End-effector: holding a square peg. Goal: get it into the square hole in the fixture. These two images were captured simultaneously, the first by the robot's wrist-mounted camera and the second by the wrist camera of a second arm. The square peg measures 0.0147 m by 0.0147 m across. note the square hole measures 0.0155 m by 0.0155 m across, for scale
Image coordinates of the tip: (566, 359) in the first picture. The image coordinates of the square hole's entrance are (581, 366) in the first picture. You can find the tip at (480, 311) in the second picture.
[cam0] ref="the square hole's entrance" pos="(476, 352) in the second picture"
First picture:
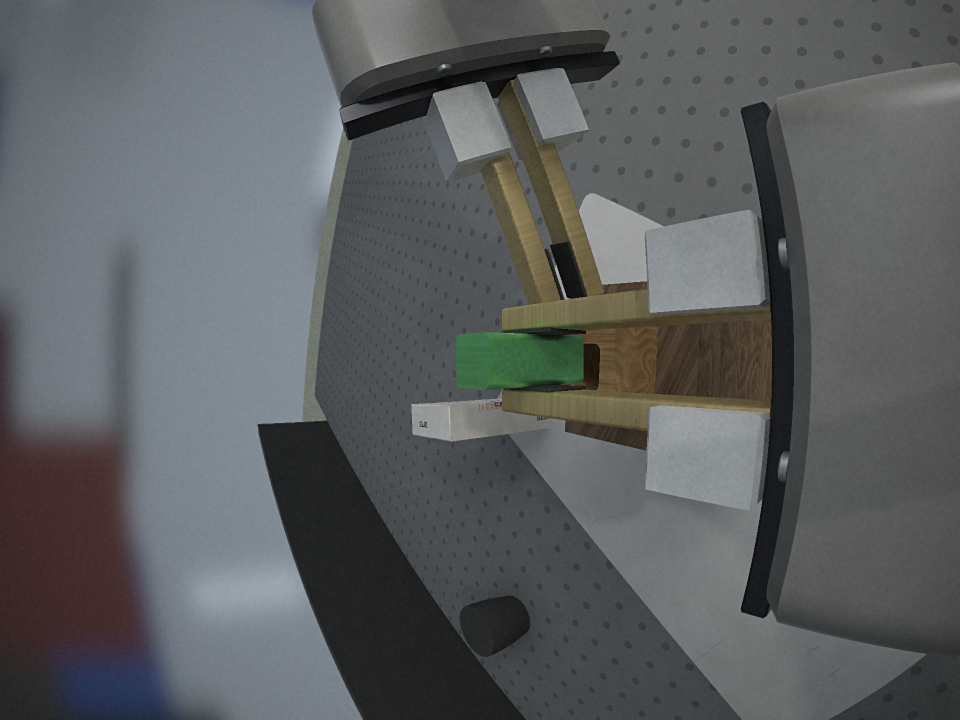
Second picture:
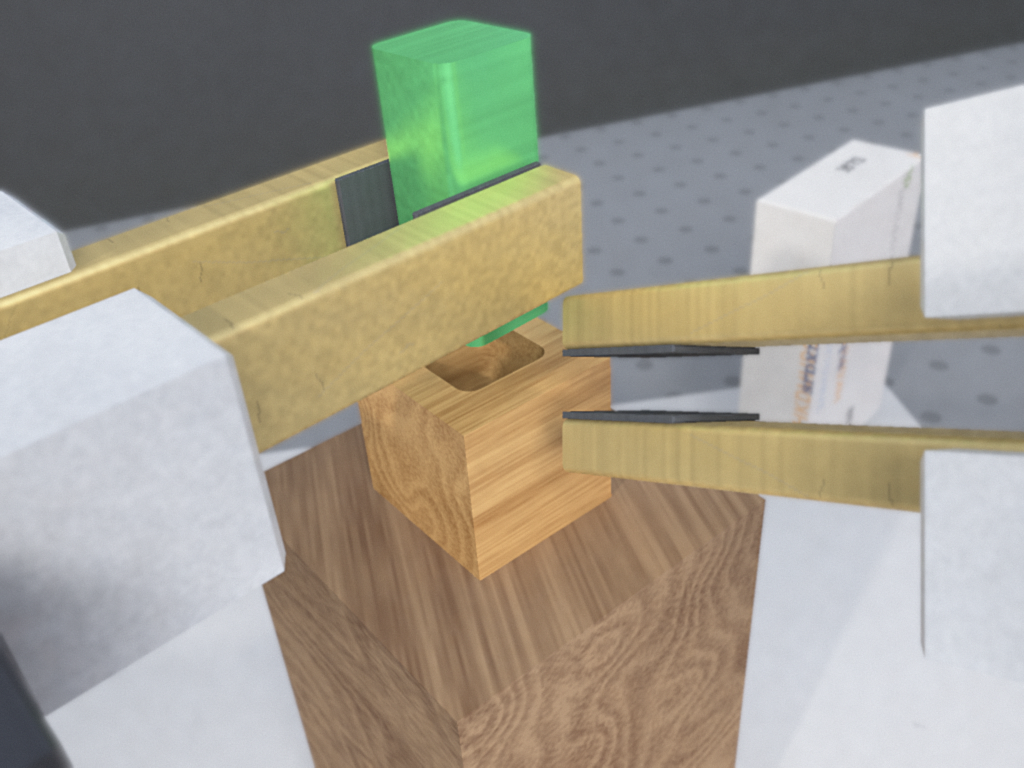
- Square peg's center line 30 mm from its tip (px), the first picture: (491, 360)
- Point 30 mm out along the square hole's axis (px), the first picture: (512, 367)
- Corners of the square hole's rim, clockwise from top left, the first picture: (565, 342), (600, 343), (598, 392), (563, 387)
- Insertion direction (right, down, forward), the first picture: [0.81, 0.00, 0.59]
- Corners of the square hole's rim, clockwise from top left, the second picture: (402, 352), (485, 314), (551, 352), (467, 395)
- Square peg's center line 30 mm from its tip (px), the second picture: (457, 97)
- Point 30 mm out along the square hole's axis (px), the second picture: (457, 155)
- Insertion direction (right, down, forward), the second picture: [0.06, 0.82, 0.56]
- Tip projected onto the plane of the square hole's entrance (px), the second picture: (485, 359)
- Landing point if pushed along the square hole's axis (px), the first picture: (582, 359)
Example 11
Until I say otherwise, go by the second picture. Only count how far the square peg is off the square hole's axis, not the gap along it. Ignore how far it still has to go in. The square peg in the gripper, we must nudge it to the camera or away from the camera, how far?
Away from the camera, 2.2 mm.
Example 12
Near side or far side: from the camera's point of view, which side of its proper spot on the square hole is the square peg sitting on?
Near side
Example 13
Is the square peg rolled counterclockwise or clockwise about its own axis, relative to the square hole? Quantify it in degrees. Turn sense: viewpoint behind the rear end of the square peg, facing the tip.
Counterclockwise, 3 degrees
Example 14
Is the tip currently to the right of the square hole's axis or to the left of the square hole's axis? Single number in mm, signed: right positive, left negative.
1.1
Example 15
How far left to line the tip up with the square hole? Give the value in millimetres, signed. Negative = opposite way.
1.1
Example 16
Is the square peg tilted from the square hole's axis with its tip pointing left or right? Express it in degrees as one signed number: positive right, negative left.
1
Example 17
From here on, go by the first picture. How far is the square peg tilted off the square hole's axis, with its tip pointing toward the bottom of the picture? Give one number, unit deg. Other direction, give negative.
-1
